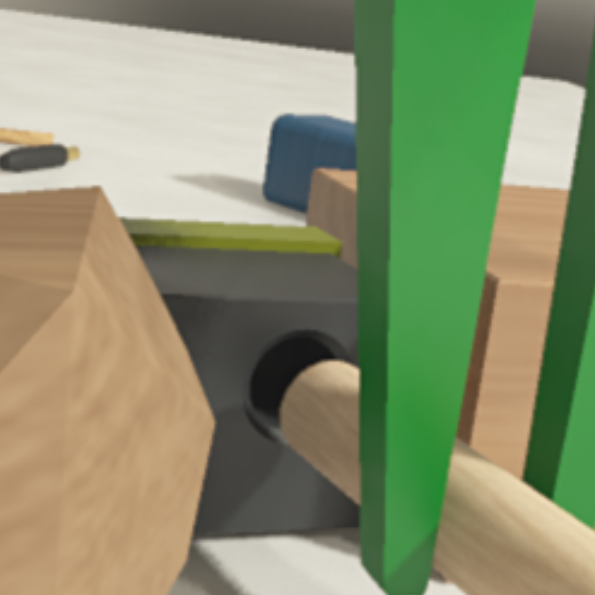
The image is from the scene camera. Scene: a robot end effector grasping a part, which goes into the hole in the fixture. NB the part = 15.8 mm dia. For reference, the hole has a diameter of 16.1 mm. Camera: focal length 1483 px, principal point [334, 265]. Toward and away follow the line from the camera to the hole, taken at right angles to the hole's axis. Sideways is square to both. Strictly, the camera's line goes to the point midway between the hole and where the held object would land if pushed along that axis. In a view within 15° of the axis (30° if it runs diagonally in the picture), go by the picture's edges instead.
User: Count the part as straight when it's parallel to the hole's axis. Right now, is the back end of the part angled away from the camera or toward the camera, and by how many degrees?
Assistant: Away from the camera, 3 degrees
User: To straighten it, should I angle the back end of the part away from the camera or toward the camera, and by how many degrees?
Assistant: Toward the camera, 3 degrees
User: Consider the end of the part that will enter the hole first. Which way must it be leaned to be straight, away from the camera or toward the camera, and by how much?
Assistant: Away from the camera, 3°
